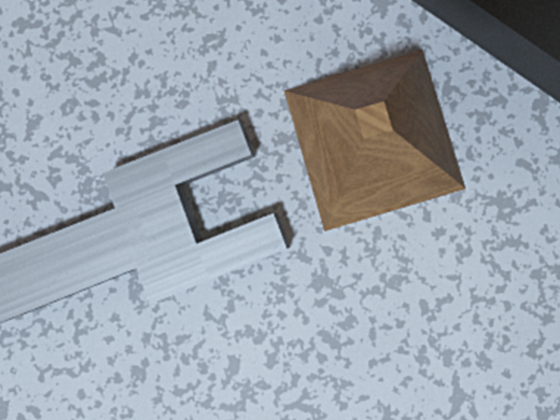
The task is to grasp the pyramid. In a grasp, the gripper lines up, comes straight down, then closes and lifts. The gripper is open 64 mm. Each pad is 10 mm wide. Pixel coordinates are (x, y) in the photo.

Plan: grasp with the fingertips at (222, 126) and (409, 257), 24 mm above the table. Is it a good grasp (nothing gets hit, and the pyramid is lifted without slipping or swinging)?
No.
